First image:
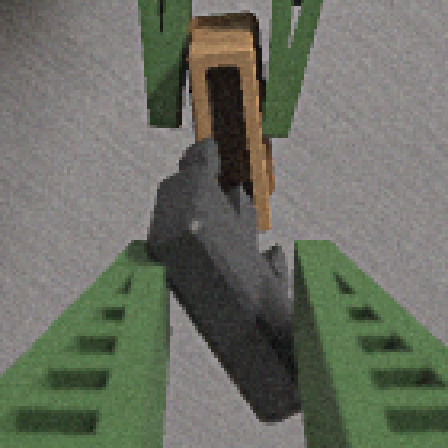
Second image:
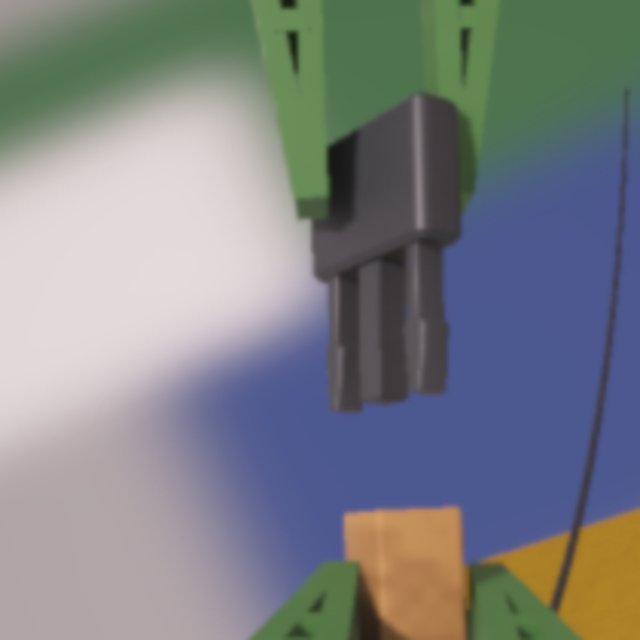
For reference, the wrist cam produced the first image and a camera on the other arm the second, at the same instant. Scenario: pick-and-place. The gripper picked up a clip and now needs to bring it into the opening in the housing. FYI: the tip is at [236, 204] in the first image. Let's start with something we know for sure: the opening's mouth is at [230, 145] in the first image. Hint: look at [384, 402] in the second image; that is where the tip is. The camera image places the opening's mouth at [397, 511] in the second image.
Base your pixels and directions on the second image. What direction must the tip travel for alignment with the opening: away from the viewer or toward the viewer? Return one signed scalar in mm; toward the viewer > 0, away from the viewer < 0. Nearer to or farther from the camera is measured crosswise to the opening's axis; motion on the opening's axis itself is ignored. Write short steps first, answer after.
The second image: tip at [384, 402], opening at [397, 511]
The first image: tip at [236, 204], opening at [230, 145]
Let g be the gap along the axis, d the offset away from the second image's camera, and s the offset to the right in the second image
s ≈ -1.0 mm
In the second image it looks 14.9 mm out along the axis: 1.0 g - 0.01 d = 14.9
In the first image it looks 8.9 mm out along the axis: 0.29 g + 0.95 d - 0.08 s = 8.9
Solving: g = 14.9 mm, d = 4.7 mm
=> 4.7
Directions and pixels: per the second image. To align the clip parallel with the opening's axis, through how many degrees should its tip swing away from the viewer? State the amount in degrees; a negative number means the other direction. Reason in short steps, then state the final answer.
Tip at [384, 402]
30 mm back along its center line: [381, 194]
If it were straight, that would be at [376, 192]
The difference has a component of 2.0 px away from the viewer
At about 2.03 px/mm, that's 2.0 / 2.03 = 1.0 mm
Its rear end leans asin(1.0 / 30) = 2° that way, so its tip points toward the viewer
=> 2
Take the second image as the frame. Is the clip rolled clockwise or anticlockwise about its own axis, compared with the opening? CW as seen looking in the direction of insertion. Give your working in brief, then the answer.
Across its tip, its midline runs from [370, 401] to [398, 403]
Matched to the opening, that would run from [368, 402] to [401, 402]
So it's rolled about 24° anticlockwise
=> Anticlockwise
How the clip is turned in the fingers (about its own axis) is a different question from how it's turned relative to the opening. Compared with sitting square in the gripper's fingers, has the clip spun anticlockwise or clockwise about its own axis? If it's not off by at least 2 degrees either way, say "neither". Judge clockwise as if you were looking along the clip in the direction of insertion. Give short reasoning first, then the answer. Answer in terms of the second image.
Across its tip, its midline runs from [370, 401] to [398, 403]
Square in the fingers, that would run from [368, 402] to [401, 402]
So it's rolled about 31° anticlockwise
=> Anticlockwise
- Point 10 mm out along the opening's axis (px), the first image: [230, 164]
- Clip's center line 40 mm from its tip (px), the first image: [231, 328]
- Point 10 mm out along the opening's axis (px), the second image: [394, 435]
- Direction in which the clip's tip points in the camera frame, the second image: [0.02, 1.00, -0.07]
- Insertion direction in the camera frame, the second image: [0.04, 1.00, -0.04]
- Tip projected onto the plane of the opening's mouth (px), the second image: [389, 511]
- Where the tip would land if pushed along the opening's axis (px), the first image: [235, 172]
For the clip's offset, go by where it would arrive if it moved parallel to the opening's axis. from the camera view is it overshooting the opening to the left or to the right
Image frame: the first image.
to the right
